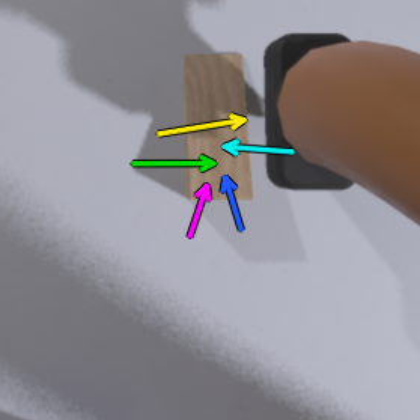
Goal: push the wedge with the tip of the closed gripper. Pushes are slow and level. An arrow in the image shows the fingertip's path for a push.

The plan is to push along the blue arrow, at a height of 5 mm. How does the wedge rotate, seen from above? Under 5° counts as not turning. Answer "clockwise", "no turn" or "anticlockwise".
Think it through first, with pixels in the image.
The push goes from (241, 229) to (225, 177).
In the image, it goes mostly up.
The center of mass is at (216, 145).
The push's line passes through the center of mass.
Pushing up, through the center of mass, slides it with almost no turn.
Answer: no turn
